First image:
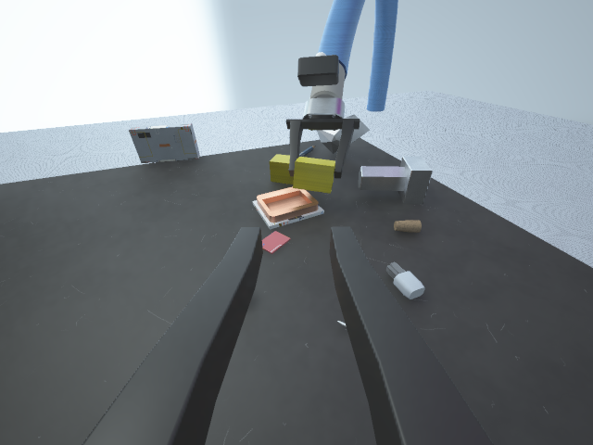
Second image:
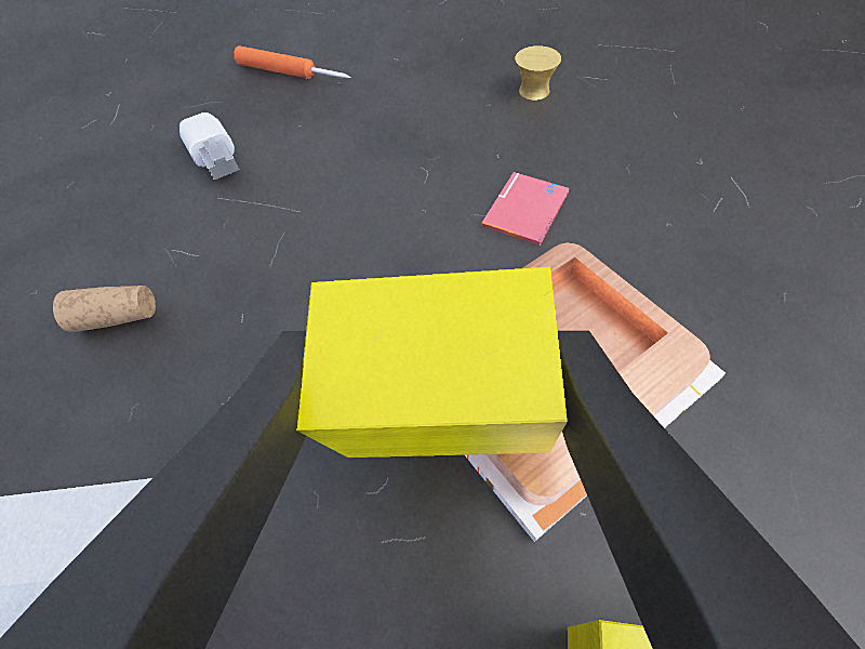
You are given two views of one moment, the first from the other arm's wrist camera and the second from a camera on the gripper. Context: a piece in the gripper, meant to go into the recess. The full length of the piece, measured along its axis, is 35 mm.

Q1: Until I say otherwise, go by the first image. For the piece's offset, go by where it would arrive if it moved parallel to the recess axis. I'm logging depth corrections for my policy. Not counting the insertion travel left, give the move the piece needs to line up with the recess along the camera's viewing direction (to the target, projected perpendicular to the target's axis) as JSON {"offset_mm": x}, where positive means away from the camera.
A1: {"offset_mm": -15.6}
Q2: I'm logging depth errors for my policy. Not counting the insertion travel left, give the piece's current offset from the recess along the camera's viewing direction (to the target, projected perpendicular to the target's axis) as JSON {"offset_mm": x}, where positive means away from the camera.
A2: {"offset_mm": 15.6}
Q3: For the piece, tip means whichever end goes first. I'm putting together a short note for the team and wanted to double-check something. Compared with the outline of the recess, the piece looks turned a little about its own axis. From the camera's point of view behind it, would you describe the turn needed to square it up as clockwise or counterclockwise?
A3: Counterclockwise
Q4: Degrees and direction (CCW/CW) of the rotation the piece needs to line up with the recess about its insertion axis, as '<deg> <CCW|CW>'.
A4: 37 CCW
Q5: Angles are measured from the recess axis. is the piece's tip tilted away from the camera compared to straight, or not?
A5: no
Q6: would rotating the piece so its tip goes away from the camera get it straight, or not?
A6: yes
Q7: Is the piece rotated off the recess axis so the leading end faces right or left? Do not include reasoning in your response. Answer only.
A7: Left
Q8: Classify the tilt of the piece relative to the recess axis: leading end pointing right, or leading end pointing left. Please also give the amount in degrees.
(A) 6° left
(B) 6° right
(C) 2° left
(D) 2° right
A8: A
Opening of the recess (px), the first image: [286, 201]
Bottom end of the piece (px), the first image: [313, 187]
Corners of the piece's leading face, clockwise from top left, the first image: [297, 181], [332, 186], [330, 193], [292, 188]
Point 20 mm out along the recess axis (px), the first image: [286, 187]
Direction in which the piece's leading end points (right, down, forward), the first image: [-0.08, 0.89, 0.45]
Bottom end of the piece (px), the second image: [446, 393]
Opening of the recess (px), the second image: [553, 340]
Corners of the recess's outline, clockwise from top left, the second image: [439, 348], [574, 257], [668, 332], [525, 446]
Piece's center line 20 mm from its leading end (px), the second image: [436, 369]
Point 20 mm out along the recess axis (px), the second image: [564, 301]
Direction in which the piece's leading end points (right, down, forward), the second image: [0.12, 0.39, 0.91]
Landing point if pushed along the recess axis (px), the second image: [447, 411]
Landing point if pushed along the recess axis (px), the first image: [313, 194]
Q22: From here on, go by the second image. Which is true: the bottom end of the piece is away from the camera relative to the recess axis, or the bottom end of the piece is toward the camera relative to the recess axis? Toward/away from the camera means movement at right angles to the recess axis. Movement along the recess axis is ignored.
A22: Toward
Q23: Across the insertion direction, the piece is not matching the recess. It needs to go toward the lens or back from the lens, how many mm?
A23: Back from the lens, 27.3 mm.
